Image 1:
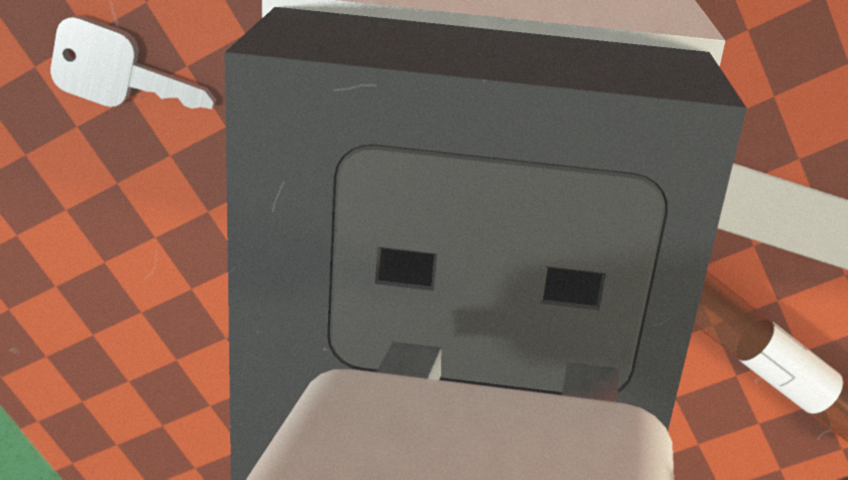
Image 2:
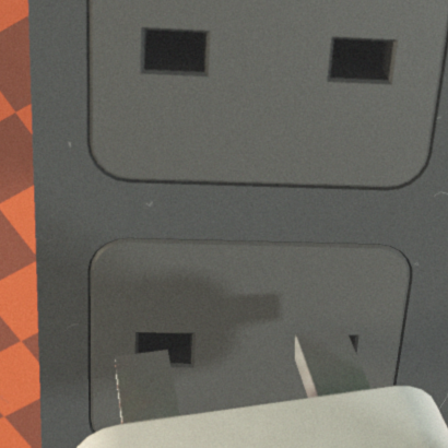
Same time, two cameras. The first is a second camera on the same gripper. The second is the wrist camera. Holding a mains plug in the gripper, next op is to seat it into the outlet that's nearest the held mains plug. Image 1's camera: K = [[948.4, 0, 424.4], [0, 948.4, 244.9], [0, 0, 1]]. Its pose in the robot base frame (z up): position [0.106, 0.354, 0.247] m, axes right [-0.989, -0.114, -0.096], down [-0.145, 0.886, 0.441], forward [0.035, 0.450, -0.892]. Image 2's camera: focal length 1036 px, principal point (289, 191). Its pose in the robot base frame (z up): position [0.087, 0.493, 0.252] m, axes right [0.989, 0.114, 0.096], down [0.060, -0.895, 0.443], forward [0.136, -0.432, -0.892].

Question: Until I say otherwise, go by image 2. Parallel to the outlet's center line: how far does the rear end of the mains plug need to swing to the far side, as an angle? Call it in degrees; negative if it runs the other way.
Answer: -5

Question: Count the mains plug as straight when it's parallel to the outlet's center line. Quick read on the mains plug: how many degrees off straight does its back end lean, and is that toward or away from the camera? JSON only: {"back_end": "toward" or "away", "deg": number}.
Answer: {"back_end": "away", "deg": 5}

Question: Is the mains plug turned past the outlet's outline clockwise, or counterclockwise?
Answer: counterclockwise

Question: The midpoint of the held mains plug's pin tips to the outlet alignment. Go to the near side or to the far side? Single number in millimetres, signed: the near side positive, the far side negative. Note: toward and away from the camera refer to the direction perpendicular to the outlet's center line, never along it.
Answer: -7.2

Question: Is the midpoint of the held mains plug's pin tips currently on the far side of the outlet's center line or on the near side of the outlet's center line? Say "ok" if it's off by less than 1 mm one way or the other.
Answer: Near side

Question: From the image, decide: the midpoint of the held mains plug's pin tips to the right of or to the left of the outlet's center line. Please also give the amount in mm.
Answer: Left, 2.0 mm
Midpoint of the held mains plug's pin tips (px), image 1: (503, 366)
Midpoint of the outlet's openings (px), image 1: (488, 278)
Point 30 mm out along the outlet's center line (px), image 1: (478, 415)
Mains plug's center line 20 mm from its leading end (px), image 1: (476, 456)
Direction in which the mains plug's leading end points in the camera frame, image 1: [0.22, -0.36, 0.91]
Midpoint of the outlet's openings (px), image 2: (247, 351)
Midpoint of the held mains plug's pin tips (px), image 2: (231, 351)
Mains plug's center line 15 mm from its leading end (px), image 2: (254, 437)
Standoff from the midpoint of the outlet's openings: 10.0 mm
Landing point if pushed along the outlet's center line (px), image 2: (228, 307)
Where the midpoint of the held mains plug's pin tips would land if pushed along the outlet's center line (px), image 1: (504, 325)

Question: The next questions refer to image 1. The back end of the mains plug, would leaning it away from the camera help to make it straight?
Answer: Yes

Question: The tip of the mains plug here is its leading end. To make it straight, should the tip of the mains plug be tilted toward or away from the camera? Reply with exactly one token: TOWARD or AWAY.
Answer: TOWARD
